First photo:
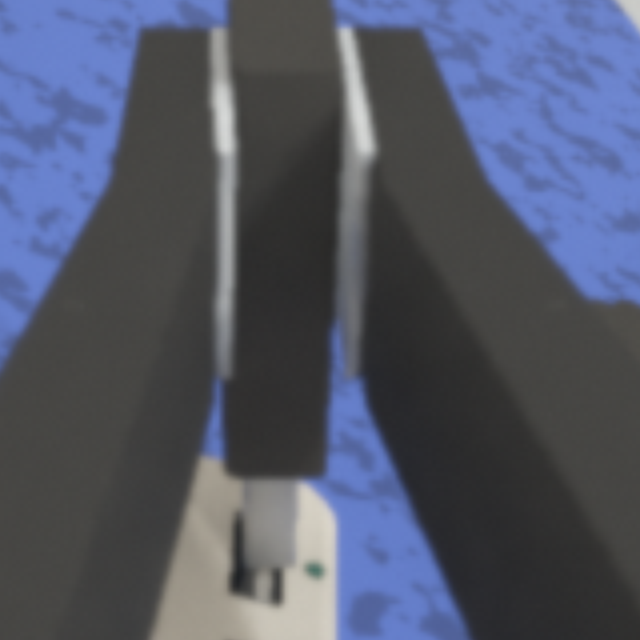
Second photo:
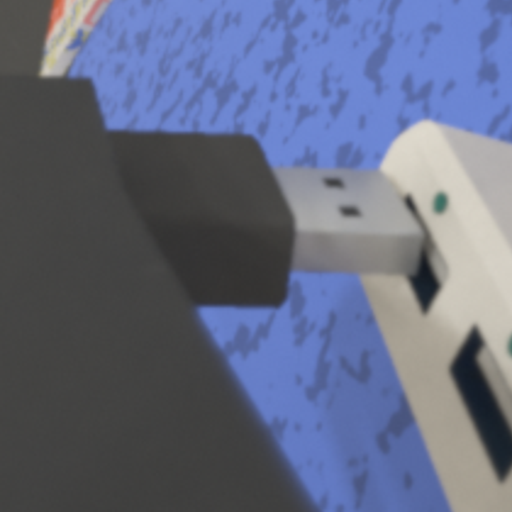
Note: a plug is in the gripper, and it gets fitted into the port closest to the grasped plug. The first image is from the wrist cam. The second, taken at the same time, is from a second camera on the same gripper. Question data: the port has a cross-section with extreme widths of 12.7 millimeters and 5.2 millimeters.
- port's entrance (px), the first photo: x=257, y=557
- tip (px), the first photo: x=267, y=527
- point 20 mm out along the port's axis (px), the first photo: x=321, y=381
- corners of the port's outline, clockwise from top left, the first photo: x=234, y=508, x=286, y=522, x=283, y=608, x=227, y=594
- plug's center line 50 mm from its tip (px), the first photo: x=283, y=40
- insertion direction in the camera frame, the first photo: [-0.25, 0.85, 0.47]
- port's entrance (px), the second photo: x=416, y=251
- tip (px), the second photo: x=399, y=220
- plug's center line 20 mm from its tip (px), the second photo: x=183, y=213
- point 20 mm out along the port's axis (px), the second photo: x=206, y=193
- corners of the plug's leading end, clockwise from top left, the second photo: x=383, y=168, x=425, y=232, x=418, y=277, x=376, y=210
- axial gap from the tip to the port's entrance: 1 mm
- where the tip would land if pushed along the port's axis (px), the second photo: x=407, y=222
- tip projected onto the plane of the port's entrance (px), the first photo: x=265, y=533
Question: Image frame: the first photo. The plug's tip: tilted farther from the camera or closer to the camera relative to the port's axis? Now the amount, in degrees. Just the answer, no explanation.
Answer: farther, 5 deg
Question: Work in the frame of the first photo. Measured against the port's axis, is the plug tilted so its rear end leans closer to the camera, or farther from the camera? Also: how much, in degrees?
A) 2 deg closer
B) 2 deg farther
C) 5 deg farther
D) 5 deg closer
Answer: D
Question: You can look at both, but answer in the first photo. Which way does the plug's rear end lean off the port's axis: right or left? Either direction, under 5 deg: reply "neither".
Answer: left
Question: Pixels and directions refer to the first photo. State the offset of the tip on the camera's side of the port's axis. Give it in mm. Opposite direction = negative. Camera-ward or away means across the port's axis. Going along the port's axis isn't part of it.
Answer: -4
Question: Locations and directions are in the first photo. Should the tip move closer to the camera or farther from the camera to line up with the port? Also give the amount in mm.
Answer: closer, 4 mm
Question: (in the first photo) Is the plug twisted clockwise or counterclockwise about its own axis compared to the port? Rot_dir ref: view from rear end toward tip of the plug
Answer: counterclockwise
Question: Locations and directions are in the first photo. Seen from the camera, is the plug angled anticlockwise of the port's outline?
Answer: Yes
